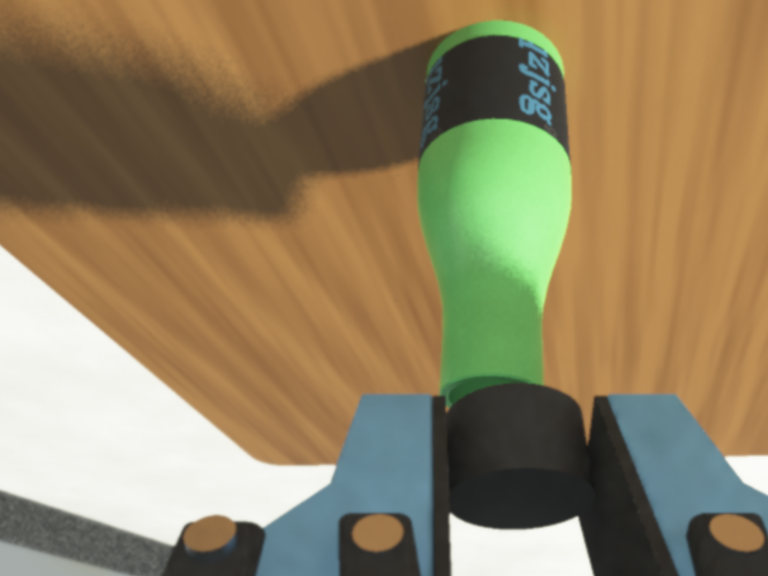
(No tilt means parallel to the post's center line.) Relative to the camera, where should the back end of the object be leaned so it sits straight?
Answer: Away from the camera
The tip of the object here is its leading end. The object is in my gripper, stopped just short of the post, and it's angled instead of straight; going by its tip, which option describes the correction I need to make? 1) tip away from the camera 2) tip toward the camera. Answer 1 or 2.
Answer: 2
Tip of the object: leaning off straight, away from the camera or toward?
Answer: Away
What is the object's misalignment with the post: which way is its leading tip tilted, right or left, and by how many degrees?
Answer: Left, 4 degrees
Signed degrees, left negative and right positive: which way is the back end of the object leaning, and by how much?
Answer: +4°
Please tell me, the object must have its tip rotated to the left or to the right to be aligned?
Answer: To the right.
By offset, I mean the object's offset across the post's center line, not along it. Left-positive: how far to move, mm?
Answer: 2.9 mm
